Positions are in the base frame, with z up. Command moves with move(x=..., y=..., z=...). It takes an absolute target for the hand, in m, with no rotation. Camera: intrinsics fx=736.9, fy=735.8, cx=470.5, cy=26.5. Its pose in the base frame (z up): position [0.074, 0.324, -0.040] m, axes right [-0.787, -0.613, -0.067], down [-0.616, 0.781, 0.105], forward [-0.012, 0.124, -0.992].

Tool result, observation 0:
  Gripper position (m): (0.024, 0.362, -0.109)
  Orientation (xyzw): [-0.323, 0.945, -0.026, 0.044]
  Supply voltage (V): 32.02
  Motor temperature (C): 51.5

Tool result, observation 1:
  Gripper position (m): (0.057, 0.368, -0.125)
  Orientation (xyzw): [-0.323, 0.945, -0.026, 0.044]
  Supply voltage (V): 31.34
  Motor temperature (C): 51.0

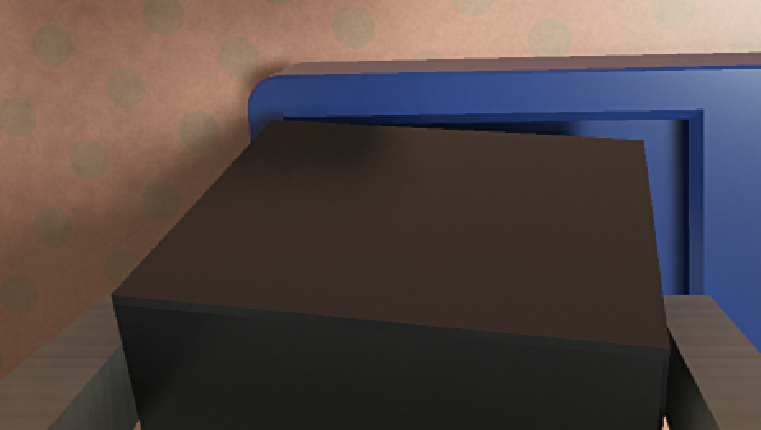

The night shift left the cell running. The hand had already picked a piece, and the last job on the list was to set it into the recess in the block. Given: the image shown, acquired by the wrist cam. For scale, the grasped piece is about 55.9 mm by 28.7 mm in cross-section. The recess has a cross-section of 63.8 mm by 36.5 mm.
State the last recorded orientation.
[-0.323, 0.945, -0.026, 0.044]
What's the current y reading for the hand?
0.368 m
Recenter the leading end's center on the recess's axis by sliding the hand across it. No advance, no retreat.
move(x=0.049, y=0.369, z=-0.125)
